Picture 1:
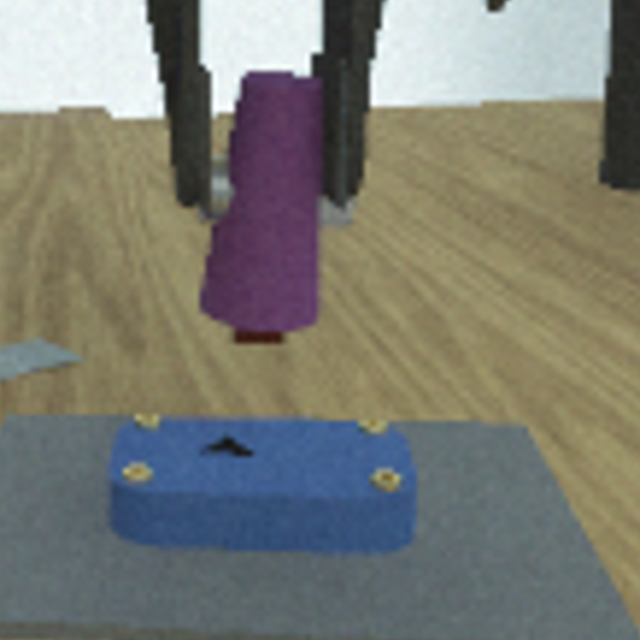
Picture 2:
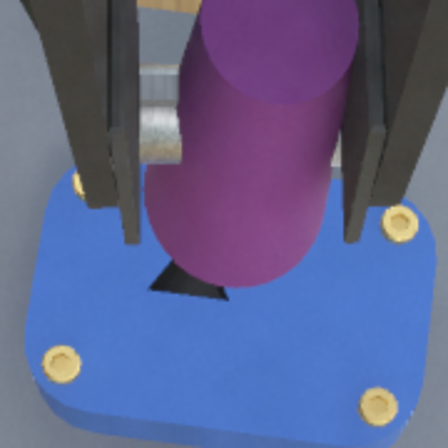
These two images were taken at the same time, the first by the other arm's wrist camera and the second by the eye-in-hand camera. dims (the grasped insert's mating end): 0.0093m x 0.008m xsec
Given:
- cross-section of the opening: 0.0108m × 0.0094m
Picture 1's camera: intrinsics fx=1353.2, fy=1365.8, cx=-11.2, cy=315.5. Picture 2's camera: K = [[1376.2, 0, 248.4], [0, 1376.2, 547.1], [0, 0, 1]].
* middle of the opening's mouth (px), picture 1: (226, 448)
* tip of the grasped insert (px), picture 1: (254, 338)
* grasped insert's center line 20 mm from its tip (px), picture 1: (266, 226)
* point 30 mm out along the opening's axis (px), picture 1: (226, 282)
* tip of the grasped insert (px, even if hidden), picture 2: (230, 208)
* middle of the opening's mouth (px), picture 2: (191, 272)
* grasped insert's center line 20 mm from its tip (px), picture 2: (249, 139)
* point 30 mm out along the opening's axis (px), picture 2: (187, 165)
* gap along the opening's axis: 20.1 mm
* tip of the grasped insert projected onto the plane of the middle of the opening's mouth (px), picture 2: (228, 275)
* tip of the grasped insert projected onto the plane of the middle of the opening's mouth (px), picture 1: (254, 448)
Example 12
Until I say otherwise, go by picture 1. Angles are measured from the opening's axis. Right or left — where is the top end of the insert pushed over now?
It is pushed over to the right.
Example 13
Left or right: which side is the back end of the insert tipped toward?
Right
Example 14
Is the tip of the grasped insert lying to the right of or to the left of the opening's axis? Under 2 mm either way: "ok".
right
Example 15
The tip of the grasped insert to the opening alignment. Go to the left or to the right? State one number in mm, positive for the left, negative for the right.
+4.9
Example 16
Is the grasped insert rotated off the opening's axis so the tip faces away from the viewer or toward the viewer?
away
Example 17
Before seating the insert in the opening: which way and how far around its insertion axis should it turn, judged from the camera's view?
clockwise 9°
